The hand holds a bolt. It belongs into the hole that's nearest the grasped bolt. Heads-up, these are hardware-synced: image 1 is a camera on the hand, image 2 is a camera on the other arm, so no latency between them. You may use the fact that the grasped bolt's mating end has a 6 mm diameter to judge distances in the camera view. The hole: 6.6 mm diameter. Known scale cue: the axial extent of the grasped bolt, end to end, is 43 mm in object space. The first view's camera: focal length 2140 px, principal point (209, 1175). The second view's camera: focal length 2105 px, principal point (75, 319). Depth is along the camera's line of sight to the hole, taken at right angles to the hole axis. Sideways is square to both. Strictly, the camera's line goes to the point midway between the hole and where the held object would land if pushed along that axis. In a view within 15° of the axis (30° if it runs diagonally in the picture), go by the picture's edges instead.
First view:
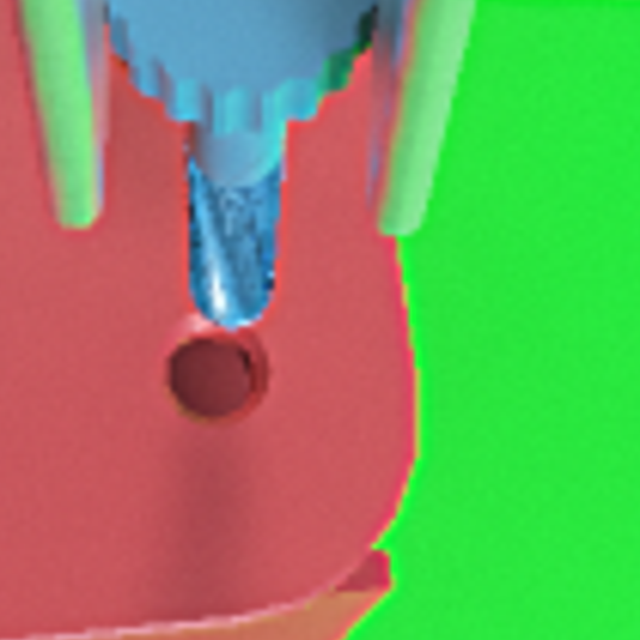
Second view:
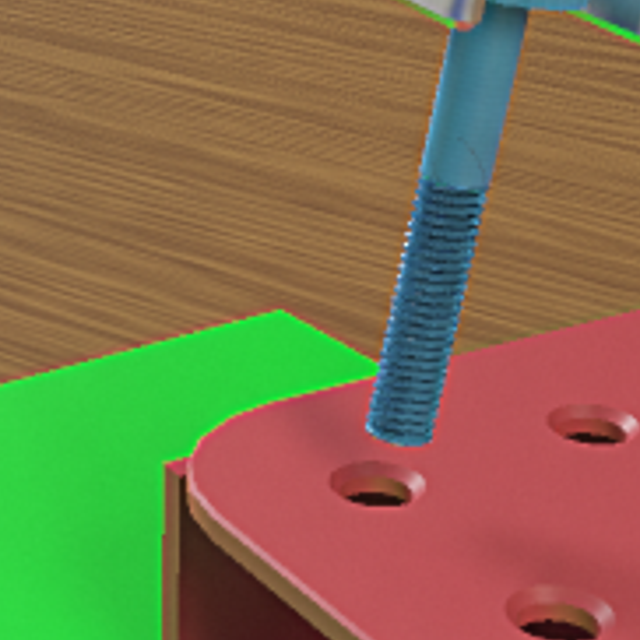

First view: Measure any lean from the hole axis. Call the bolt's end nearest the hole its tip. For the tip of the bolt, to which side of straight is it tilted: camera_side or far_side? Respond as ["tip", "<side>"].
["tip", "far_side"]

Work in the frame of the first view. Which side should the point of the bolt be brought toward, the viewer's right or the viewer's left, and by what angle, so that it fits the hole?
The viewer's left, 9°

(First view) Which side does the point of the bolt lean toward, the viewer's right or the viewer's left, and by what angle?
The viewer's right, 9°

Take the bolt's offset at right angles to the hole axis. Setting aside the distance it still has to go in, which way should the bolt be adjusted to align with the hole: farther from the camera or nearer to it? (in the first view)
Nearer

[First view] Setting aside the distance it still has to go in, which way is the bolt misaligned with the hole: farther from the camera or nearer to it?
Farther
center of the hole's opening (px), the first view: (213, 369)
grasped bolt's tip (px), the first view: (231, 288)
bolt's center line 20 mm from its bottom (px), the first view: (235, 160)
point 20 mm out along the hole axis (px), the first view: (269, 254)
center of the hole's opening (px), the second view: (377, 483)
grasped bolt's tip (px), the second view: (397, 434)
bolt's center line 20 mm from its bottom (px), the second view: (447, 212)
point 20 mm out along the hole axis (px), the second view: (389, 274)
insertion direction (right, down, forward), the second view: [0.01, 0.91, 0.40]
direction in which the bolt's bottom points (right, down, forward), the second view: [-0.15, 0.93, 0.32]
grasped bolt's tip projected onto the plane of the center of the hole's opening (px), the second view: (393, 501)
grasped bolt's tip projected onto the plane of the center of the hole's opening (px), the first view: (214, 323)

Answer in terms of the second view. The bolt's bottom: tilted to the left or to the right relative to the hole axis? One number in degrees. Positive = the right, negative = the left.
-8
